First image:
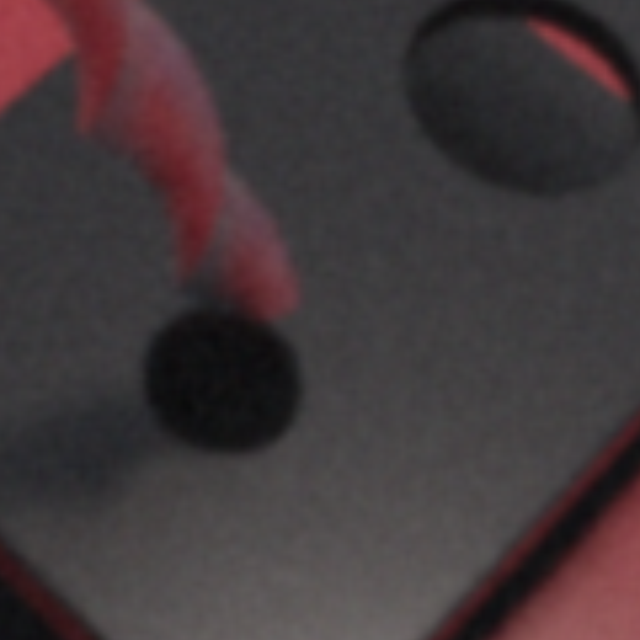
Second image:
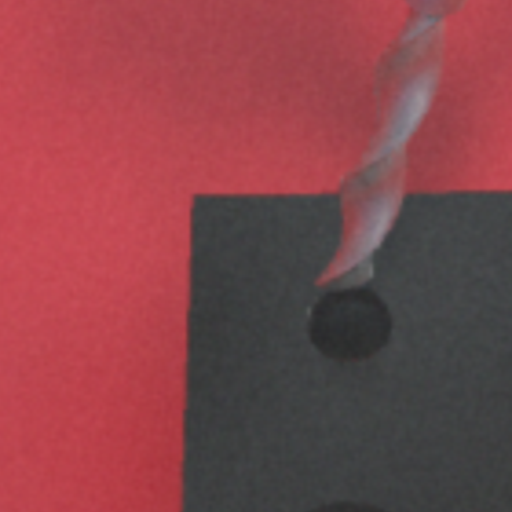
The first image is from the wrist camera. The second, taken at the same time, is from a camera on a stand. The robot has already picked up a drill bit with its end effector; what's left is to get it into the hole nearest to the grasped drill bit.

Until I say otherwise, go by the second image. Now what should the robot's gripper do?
Swing the drill bit's top 16° left and 13° towards the camera, pivoting on its leading end. Then push it straight in.
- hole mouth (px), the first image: (222, 378)
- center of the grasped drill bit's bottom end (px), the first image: (241, 292)
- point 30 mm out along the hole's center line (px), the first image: (286, 103)
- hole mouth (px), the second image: (349, 322)
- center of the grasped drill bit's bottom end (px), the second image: (344, 277)
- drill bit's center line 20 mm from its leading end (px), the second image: (384, 145)
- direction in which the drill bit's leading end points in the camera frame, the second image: [-0.21, 0.60, 0.77]
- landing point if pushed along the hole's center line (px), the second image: (349, 322)
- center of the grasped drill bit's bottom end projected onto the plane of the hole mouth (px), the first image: (221, 378)
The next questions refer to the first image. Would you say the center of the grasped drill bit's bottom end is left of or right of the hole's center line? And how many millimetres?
0.0 mm
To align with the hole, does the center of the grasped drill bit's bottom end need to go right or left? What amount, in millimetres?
0.0 mm
